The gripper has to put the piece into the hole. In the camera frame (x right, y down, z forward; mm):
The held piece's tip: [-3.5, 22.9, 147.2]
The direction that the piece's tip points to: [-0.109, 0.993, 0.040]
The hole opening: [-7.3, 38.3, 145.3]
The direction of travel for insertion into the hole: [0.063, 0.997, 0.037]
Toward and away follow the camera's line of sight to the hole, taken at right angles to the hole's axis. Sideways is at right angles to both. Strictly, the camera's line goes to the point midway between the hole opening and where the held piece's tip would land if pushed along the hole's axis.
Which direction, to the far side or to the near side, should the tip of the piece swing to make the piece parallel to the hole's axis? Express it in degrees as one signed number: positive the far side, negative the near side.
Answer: -0.7
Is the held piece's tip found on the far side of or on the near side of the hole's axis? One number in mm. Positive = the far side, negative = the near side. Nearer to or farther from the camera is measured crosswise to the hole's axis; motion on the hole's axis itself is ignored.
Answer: 2.2
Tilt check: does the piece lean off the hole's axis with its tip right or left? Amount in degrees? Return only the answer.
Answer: Left, 9.8°
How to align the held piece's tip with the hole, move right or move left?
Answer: Left
